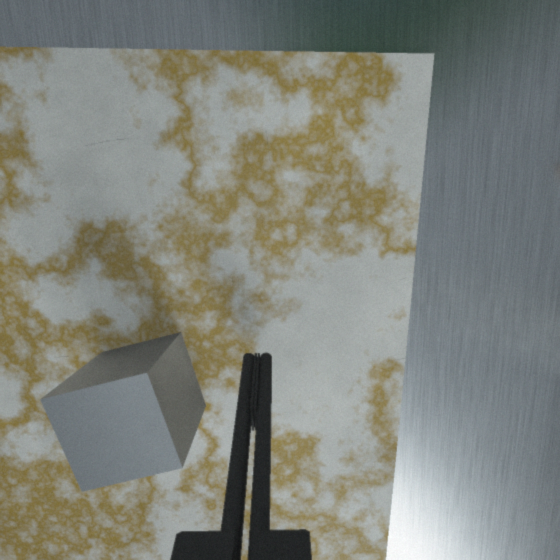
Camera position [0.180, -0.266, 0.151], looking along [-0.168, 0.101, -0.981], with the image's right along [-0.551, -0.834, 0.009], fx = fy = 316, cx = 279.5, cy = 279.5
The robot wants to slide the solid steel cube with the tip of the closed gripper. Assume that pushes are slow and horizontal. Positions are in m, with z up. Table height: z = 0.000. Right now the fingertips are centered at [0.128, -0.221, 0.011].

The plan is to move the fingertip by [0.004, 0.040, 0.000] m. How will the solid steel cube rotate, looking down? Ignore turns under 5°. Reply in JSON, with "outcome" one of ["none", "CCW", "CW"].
{"outcome": "CW"}
